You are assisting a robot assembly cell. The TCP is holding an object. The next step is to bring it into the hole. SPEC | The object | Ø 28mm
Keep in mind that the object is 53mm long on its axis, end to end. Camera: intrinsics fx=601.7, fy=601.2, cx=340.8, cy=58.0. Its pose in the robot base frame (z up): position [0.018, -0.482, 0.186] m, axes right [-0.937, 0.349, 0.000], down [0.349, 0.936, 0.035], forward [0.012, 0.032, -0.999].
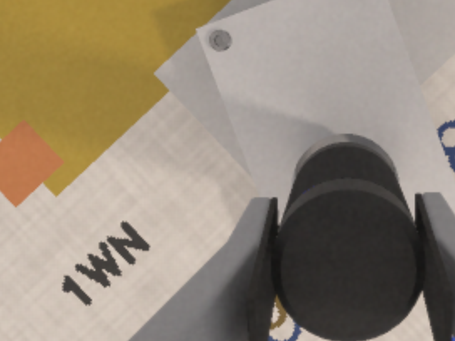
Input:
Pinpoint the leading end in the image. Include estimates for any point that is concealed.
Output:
[345, 193]
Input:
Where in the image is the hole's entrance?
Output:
[345, 187]
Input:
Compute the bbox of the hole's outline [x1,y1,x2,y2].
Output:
[291, 133, 399, 240]
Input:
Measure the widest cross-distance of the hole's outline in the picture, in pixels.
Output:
108
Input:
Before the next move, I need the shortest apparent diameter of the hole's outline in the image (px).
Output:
106
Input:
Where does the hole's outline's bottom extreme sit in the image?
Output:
[345, 240]
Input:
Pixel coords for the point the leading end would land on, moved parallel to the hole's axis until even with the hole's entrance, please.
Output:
[345, 183]
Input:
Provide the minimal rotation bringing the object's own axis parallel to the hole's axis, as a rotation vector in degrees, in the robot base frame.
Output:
[0, 0, 0]
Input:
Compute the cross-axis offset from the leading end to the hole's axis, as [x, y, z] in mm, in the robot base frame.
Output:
[0.4, 1.0, 0.0]
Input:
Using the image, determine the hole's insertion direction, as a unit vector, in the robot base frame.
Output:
[0.00, 0.00, -1.00]
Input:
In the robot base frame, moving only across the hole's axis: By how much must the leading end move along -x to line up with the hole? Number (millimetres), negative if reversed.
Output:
0
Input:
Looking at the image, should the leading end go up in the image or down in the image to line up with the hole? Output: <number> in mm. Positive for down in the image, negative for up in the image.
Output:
1
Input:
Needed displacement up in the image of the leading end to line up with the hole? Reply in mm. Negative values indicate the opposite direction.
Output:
-1
